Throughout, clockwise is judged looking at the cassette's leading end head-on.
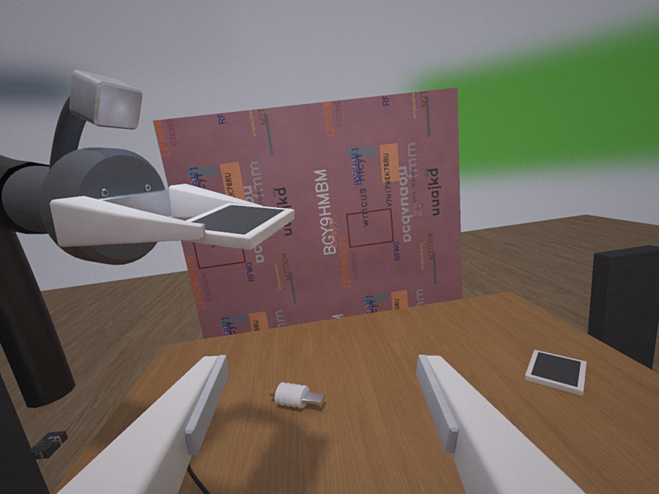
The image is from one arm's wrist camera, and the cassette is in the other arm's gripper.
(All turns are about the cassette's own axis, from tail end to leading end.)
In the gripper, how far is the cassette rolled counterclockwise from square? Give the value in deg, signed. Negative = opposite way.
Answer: 6
